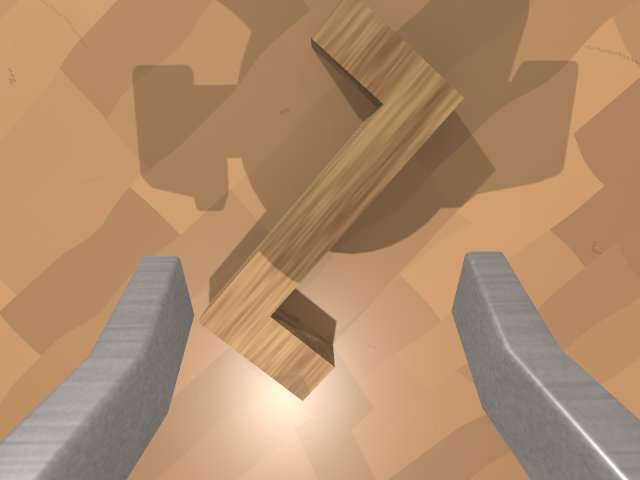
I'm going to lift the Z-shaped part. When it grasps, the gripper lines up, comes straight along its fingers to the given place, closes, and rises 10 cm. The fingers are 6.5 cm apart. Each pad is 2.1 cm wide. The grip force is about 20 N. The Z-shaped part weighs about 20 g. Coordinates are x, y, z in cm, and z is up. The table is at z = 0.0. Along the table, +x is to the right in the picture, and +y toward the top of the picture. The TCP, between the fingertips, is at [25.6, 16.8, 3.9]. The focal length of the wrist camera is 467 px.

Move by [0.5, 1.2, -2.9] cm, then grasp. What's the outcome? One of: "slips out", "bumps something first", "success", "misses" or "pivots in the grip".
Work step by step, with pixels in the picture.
Open fingertips: [227, 216] and [447, 213]
Their height above the table: 1.0 cm
Way in: clear.
The fingers overlap it by 1.0 cm from their tips.
Width at the pads: 3.5 cm
Once gripped, the pads press on it head-on.
Weight: about 20 g
Center of mass: [323, 211]
The pads can hold that.
Answer: success
